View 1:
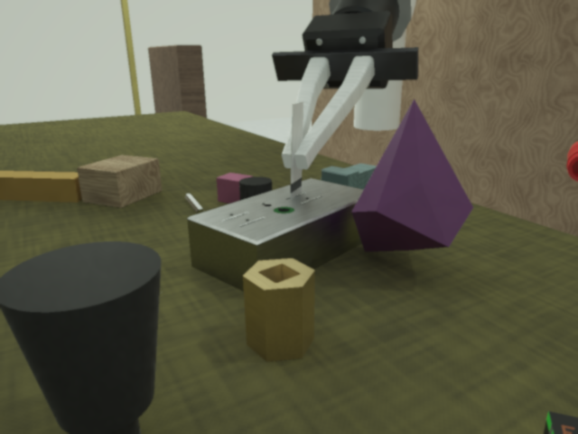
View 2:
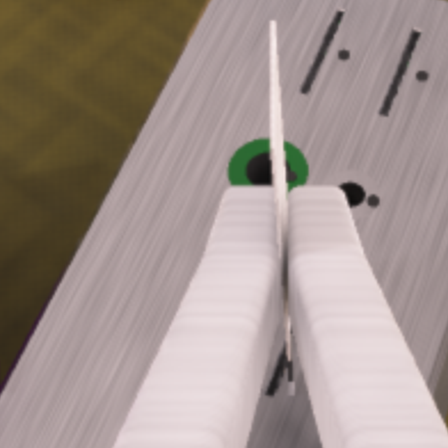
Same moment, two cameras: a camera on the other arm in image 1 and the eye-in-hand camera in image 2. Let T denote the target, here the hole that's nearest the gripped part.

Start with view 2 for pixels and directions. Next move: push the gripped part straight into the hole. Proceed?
Not yet. Turn the gripped part 20° clockwise, as seen from its upper end. Then guide it straight in.
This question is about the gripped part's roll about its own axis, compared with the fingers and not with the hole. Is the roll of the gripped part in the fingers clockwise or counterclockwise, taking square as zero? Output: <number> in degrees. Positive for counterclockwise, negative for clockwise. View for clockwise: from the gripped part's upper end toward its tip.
0
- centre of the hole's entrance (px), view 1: x=295, y=195
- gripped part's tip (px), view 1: x=296, y=195
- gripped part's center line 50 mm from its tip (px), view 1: x=297, y=116
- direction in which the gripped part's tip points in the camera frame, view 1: [-0.02, 0.94, 0.34]
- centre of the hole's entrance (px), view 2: x=292, y=337
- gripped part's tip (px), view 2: x=291, y=335
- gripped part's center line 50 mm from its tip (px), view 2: x=276, y=126
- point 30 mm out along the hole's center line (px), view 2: x=289, y=217
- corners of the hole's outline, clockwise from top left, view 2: x=310, y=281, x=318, y=284, x=273, y=395, x=265, y=392
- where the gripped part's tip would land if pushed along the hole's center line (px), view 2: x=291, y=336
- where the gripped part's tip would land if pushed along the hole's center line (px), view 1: x=296, y=195
